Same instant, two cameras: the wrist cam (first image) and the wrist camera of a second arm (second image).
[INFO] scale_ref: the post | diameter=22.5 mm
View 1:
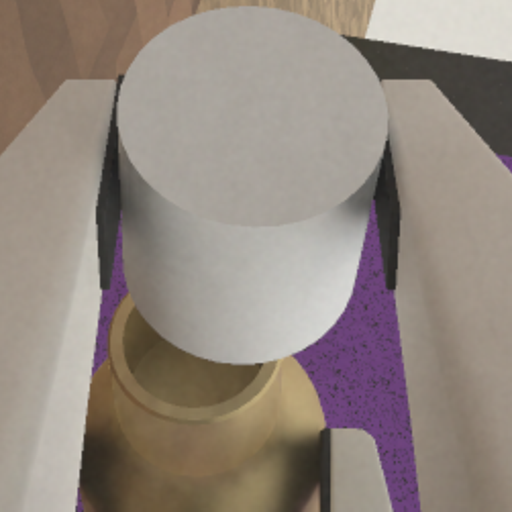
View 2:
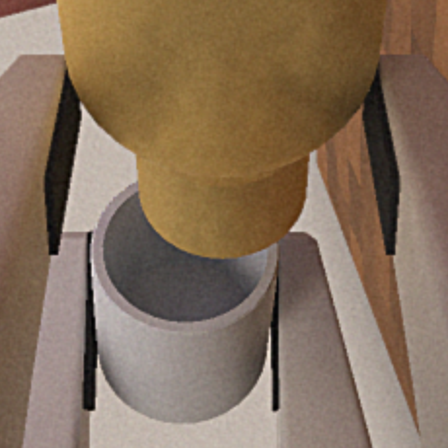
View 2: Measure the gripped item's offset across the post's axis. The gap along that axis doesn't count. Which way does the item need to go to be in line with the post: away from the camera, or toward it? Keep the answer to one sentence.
It needs to go toward the camera.
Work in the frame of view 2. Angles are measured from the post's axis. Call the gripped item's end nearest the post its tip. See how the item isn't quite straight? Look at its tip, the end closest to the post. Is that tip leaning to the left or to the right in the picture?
Right
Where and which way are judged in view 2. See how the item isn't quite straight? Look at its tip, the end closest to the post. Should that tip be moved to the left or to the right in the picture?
Left
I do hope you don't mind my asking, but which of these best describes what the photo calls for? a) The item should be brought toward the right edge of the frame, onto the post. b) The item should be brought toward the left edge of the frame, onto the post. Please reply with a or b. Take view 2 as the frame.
a
